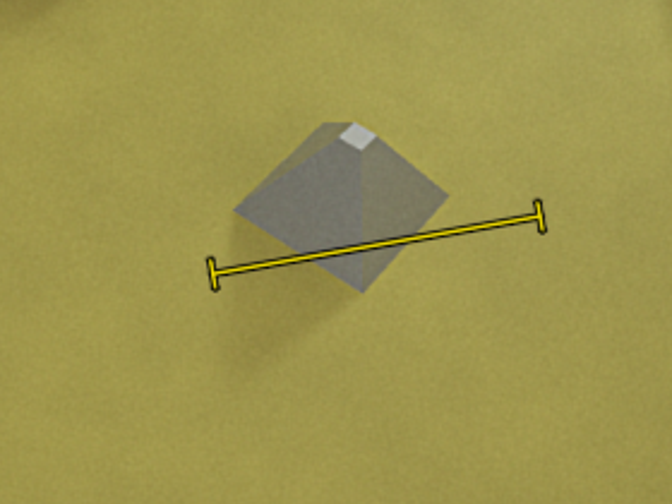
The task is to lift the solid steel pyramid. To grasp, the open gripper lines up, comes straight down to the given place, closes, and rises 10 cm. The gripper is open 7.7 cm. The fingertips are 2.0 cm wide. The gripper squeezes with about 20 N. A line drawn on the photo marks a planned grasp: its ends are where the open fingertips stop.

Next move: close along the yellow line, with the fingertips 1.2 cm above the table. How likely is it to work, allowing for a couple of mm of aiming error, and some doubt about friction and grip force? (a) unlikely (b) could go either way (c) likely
a
